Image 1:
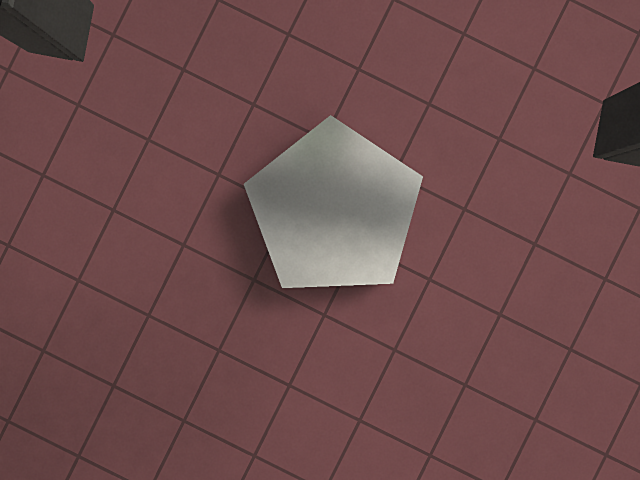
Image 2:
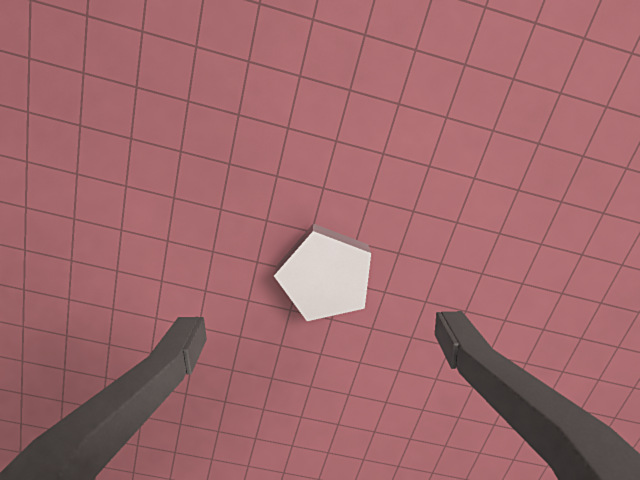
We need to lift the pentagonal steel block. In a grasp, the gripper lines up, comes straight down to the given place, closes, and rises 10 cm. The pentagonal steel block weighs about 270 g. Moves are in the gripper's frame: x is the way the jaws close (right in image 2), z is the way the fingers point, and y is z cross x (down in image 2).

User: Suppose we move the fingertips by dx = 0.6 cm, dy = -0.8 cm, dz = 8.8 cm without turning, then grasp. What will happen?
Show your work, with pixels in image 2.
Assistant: Open fingertips: (251, 235) and (405, 232)
Their height above the table: 0.7 cm
Way in: clear.
The fingers overlap it by 0.8 cm from their tips.
They meet a corner or a slope.
That's too steep for friction to hold.
Answer: It slips out as the fingers close.

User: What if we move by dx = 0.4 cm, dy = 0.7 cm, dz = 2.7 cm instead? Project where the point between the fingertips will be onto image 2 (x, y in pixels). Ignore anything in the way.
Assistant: (328, 307)

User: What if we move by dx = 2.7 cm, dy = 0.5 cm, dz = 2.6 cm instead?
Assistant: (377, 302)

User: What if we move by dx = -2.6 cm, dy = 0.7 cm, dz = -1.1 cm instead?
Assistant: (253, 357)

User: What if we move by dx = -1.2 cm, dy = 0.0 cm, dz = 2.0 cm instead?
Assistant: (294, 301)
